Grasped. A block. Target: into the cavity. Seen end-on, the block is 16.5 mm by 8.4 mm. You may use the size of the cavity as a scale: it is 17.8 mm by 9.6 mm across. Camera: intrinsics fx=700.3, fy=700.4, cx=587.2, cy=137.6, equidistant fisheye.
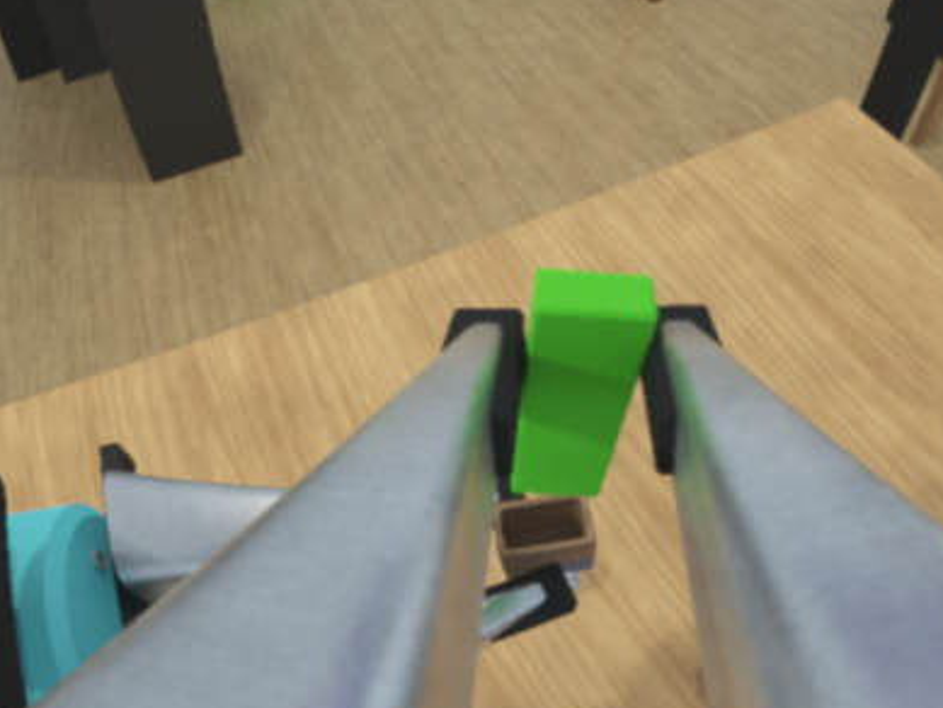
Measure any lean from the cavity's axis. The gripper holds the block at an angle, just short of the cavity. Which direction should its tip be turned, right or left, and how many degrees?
Right, 7.3 degrees
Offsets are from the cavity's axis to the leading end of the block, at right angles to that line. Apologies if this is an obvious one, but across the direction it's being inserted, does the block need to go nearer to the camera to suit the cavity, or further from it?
nearer
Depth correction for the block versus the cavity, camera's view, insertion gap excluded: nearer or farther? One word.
nearer
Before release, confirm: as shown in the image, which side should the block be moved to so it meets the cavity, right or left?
Left
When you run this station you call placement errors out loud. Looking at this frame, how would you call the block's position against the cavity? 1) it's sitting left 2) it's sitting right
2
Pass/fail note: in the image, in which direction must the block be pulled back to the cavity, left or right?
Left
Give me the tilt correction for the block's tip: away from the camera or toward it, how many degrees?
Away from the camera, 6.1°
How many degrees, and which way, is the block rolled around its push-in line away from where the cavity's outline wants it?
10.3° clockwise.
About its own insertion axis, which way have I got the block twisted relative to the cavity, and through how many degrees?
Clockwise, through 10.3 degrees.
